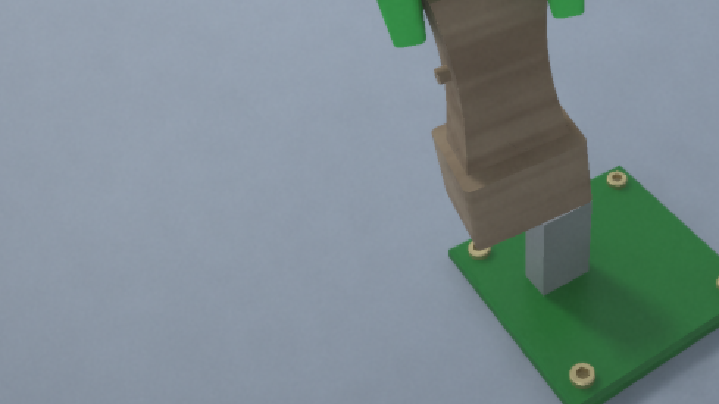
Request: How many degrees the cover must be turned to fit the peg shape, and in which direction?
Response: 9° counterclockwise
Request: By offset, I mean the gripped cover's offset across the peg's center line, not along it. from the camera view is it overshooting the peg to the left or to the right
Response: to the left
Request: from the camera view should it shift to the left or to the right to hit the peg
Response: to the right
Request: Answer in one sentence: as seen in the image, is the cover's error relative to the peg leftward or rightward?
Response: Its error is leftward.
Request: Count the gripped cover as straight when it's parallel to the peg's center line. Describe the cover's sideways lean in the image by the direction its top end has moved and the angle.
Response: Left, 6°
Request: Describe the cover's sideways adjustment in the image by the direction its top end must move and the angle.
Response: Right, 6°
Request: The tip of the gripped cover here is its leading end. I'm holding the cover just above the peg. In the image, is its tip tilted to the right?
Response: Yes
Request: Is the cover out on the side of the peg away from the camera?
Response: No
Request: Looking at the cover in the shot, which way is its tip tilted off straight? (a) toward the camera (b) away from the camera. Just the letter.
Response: b
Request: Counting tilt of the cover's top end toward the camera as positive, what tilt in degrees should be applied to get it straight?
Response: -4°
